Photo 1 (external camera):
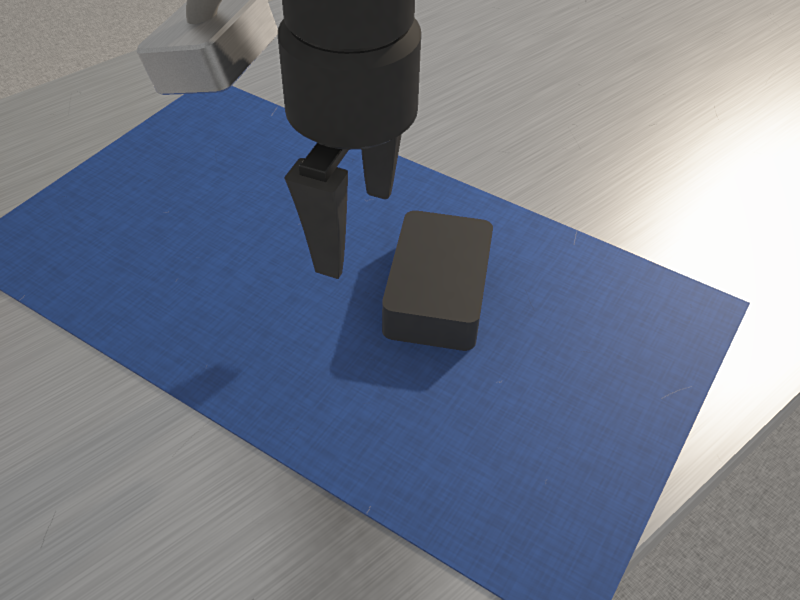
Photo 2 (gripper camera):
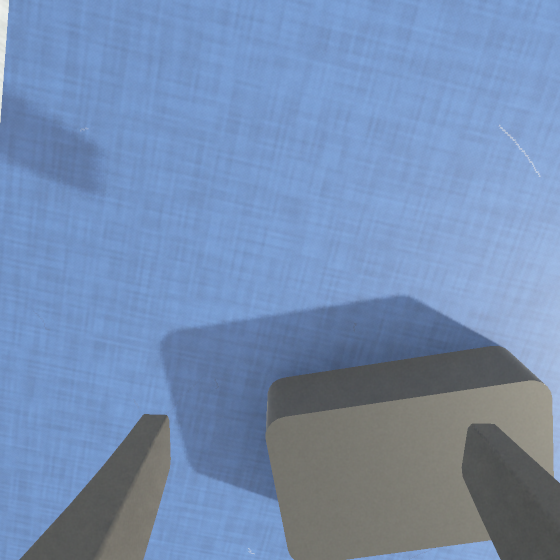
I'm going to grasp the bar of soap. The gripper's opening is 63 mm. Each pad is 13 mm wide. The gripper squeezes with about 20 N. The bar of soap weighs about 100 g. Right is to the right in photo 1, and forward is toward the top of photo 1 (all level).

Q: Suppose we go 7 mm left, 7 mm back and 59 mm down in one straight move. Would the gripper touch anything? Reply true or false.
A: false
